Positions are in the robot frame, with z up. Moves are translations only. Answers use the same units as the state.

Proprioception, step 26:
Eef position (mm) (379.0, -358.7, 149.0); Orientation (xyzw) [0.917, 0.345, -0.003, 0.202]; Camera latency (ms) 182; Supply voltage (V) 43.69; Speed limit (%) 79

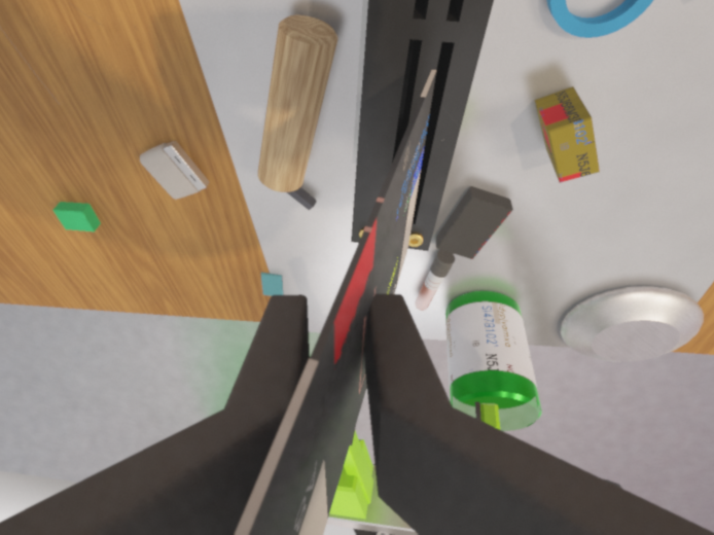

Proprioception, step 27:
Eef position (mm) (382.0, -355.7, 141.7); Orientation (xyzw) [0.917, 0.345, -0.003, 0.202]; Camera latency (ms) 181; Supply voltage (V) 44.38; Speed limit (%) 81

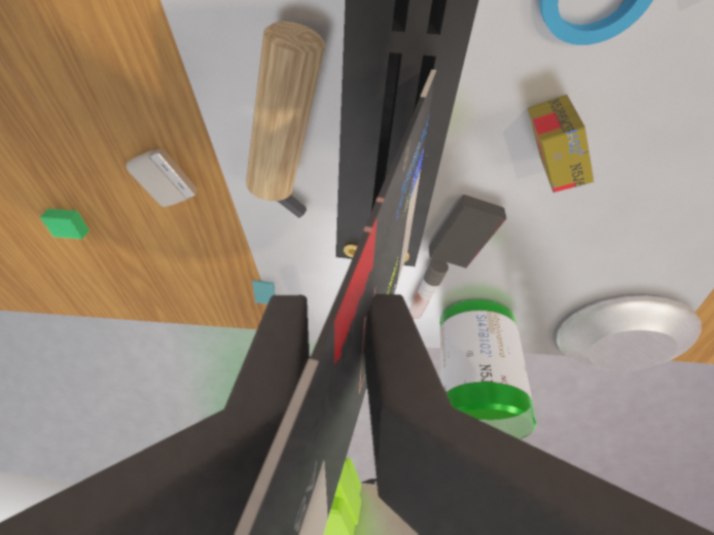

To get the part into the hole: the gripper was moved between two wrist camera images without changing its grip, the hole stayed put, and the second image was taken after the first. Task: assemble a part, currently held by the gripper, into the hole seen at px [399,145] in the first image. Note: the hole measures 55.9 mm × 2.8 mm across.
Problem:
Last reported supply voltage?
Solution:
44.38 V
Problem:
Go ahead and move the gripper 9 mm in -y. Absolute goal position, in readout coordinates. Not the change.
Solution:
(382.0, -364.7, 141.7)
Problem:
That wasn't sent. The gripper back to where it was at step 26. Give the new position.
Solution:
(379.0, -358.7, 149.0)
